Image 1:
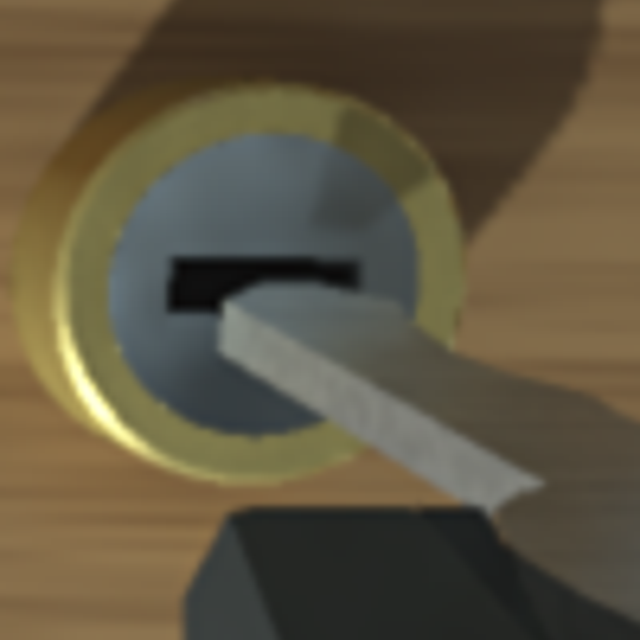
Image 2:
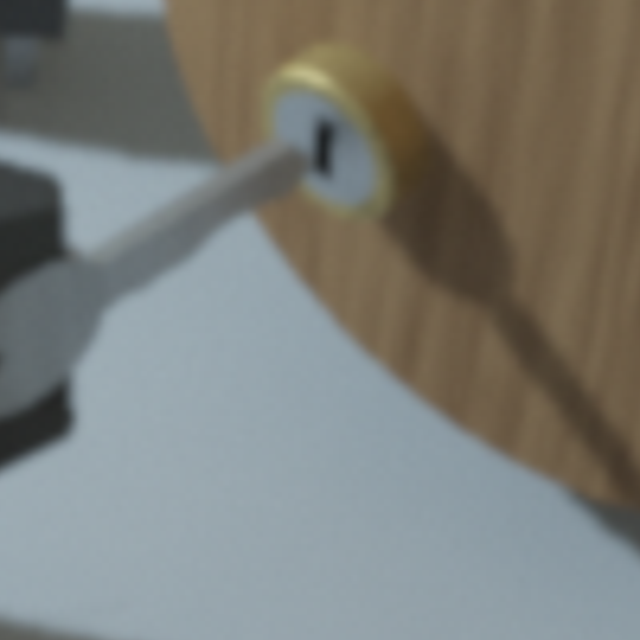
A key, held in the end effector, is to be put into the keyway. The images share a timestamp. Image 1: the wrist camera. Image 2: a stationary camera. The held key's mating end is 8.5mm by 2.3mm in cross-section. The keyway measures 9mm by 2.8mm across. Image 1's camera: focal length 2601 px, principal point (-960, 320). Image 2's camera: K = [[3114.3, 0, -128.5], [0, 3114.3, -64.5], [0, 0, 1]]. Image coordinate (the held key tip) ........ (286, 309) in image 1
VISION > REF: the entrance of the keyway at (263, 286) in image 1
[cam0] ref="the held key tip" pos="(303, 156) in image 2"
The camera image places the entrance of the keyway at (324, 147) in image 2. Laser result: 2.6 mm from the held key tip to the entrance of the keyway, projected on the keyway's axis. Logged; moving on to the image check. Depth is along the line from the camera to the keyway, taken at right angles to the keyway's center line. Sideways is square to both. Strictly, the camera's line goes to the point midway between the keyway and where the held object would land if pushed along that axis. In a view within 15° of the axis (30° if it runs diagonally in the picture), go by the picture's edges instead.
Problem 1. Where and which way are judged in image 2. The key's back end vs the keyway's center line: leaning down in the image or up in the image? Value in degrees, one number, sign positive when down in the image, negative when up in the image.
-5

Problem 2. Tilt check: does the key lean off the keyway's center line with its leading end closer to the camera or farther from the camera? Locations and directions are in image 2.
closer

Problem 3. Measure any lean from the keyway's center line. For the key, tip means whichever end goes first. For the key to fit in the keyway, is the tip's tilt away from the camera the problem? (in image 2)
No
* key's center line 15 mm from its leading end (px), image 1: (453, 401)
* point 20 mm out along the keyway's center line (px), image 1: (478, 347)
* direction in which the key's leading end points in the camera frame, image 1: [0.01, -0.25, 0.97]
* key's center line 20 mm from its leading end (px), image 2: (165, 241)
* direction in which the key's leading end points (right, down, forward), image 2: [0.80, -0.43, 0.41]
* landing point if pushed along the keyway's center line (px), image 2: (318, 144)
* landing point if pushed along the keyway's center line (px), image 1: (262, 302)

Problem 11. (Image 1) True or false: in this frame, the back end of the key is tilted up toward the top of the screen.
False

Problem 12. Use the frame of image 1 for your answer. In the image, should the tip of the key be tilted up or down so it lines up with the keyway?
down
